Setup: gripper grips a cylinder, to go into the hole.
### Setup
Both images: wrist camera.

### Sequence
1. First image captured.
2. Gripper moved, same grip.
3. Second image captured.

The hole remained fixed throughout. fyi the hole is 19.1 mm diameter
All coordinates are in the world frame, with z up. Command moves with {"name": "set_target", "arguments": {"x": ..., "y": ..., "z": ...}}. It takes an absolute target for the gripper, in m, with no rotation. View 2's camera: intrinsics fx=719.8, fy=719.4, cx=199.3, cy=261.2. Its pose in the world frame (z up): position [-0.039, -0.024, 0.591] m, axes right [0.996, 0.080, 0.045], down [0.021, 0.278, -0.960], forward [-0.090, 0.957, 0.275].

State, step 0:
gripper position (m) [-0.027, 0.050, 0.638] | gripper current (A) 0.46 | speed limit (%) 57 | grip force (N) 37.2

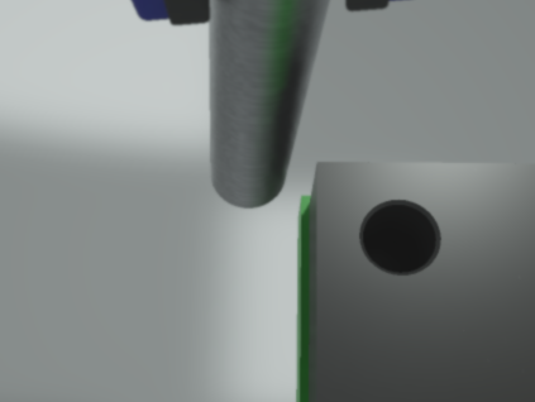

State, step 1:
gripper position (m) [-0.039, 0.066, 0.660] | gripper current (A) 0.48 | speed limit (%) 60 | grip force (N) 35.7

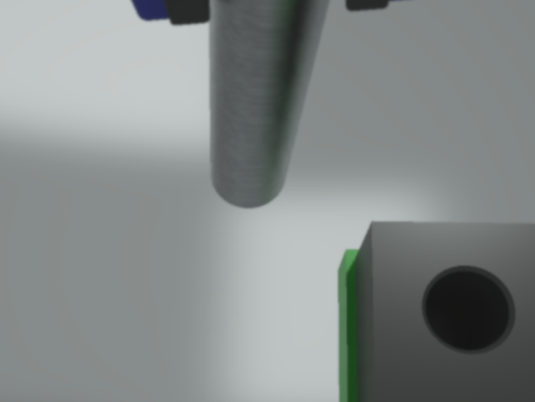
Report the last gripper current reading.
0.48 A

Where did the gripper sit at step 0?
[-0.027, 0.050, 0.638]
